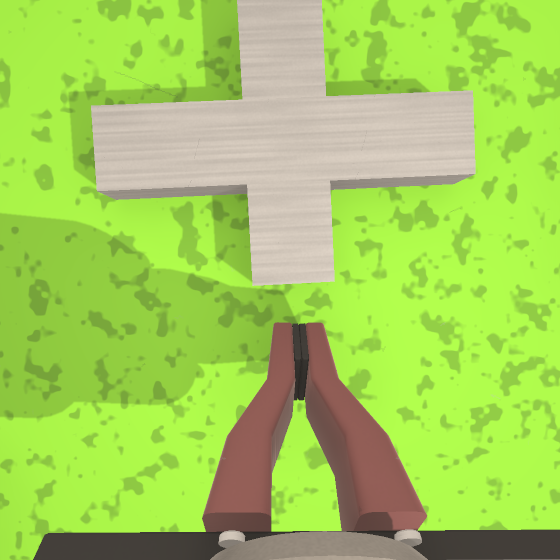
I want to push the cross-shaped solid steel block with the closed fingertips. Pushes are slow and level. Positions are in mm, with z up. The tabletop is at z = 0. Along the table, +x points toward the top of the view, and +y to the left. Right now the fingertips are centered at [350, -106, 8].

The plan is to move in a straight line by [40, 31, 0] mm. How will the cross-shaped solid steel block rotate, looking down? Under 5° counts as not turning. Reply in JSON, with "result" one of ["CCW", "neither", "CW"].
{"result": "CW"}
